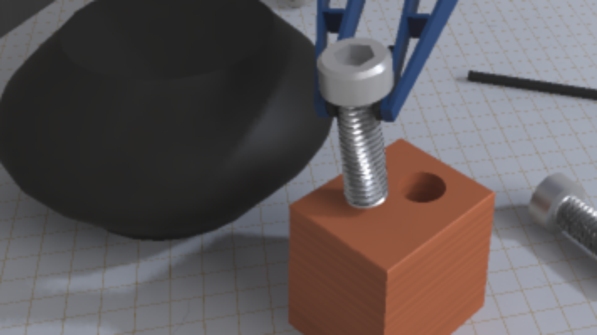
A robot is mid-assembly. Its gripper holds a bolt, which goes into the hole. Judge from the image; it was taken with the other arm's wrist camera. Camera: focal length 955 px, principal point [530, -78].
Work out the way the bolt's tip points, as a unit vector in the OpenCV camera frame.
[-0.01, 0.90, 0.44]

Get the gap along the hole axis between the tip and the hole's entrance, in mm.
3.3

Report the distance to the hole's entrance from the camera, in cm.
28.2 cm

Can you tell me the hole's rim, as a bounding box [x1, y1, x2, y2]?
[398, 172, 445, 202]

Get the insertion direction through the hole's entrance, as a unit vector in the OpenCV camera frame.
[-0.10, 0.92, 0.38]

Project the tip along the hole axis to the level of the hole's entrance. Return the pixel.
[366, 204]

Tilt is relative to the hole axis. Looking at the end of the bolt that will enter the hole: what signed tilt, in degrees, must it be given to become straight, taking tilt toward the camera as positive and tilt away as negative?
3°

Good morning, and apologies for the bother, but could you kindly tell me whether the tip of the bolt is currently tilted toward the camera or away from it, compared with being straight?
Away

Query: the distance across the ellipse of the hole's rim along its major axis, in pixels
48

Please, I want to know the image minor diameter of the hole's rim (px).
30

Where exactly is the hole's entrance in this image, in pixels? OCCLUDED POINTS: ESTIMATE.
[422, 187]

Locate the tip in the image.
[366, 194]

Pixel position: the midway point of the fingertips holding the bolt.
[354, 113]

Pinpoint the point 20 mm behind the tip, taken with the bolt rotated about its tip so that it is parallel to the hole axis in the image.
[369, 133]

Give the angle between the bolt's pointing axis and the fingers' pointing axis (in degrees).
71

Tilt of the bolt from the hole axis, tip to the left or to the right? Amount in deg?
6° right

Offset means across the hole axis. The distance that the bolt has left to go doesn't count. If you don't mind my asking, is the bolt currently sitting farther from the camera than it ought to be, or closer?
closer

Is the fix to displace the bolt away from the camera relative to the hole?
Yes

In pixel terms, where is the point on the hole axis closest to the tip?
[422, 177]

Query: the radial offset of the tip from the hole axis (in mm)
17.0
